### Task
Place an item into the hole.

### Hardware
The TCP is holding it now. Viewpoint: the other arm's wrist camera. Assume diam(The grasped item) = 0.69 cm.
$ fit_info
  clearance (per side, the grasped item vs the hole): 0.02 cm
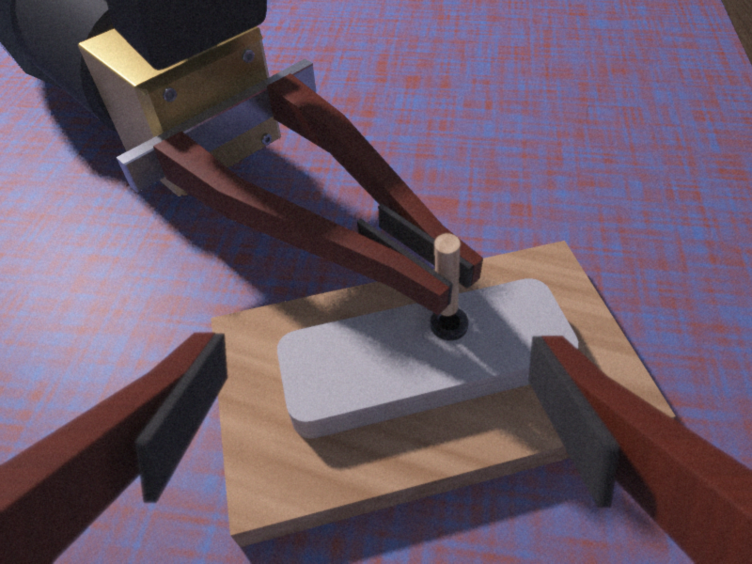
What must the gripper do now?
Swing the item's upper end 3° right and 5° farther from the camera, pivoting on its leading end. Shift the item 1 mm right and 1 mm closer to the camera. Then push it straight in.
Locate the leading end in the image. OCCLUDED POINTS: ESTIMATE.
(447, 306)
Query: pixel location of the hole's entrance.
(449, 320)
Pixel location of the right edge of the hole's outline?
(460, 321)
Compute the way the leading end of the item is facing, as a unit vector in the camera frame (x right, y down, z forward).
[0.10, 0.57, 0.82]
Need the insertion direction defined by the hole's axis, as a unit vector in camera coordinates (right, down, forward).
[0.03, 0.63, 0.78]
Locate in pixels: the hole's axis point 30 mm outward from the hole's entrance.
(456, 260)
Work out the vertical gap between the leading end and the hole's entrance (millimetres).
6 mm
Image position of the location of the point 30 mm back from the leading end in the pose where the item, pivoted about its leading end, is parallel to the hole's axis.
(453, 242)
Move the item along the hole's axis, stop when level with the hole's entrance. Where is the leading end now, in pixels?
(446, 317)
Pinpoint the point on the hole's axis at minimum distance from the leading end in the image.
(450, 309)
